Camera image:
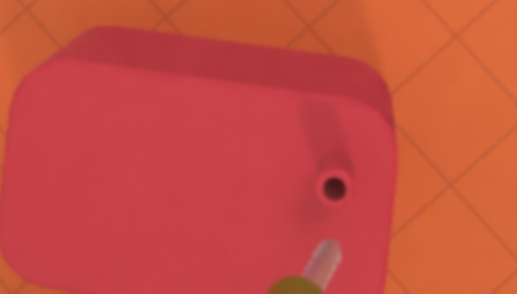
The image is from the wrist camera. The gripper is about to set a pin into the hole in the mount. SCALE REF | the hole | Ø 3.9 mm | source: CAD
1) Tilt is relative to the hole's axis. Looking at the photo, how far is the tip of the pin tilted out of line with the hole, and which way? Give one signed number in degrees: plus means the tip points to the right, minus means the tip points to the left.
9°
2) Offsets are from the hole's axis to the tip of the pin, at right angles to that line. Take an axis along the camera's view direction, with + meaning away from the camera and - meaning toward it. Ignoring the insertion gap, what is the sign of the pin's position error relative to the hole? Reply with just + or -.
+
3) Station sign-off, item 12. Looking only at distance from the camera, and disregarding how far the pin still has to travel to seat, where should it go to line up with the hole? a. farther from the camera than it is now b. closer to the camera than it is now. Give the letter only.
b
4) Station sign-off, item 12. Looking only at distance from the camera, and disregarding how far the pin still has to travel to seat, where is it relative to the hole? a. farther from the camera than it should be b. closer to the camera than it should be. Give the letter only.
a
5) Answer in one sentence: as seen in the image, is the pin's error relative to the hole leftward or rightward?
Its error is rightward.
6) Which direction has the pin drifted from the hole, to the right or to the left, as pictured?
It has drifted to the right.
